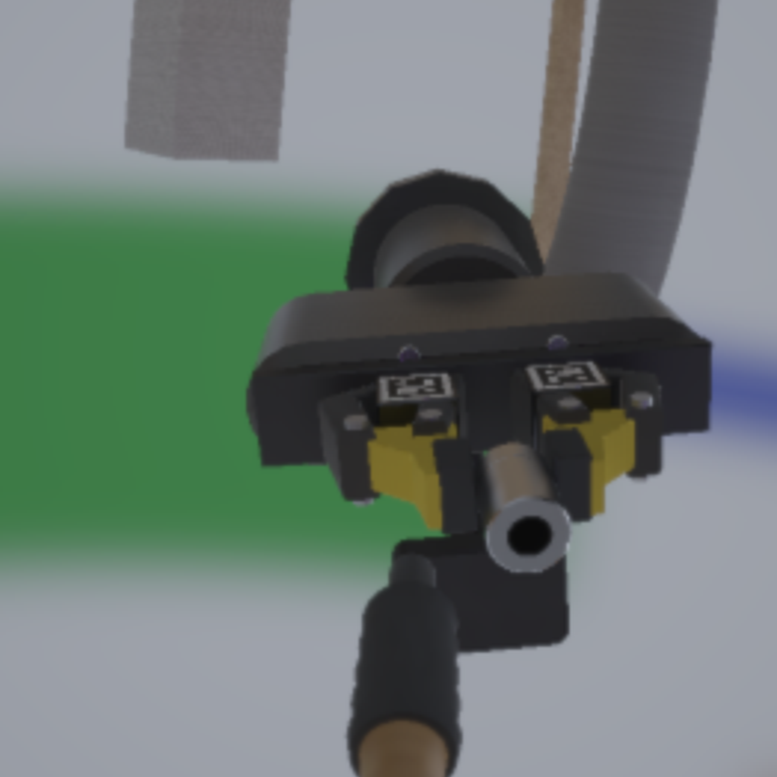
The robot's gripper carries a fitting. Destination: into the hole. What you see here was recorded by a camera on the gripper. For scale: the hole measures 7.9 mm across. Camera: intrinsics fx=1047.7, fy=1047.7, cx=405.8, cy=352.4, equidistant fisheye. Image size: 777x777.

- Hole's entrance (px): (529, 536)
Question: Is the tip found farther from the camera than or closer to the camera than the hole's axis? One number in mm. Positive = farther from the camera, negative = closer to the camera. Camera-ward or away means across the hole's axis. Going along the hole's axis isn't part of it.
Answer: -5
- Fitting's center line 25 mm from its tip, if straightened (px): (419, 662)
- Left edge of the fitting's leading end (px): (389, 576)
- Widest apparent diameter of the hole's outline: 46 px
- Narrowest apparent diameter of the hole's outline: 40 px
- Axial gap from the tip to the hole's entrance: 13 mm
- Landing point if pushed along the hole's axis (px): (408, 534)
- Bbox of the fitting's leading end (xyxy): [389, 552, 434, 593]
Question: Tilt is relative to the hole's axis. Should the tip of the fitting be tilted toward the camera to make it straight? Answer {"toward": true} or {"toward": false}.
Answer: {"toward": true}
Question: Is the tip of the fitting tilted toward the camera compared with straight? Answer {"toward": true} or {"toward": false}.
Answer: {"toward": false}
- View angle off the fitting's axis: 26°
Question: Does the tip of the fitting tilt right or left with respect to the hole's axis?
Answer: Right
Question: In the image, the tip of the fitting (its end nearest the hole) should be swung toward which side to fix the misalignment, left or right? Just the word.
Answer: left
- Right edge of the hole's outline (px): (552, 531)
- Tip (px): (411, 573)
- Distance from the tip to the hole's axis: 21 mm
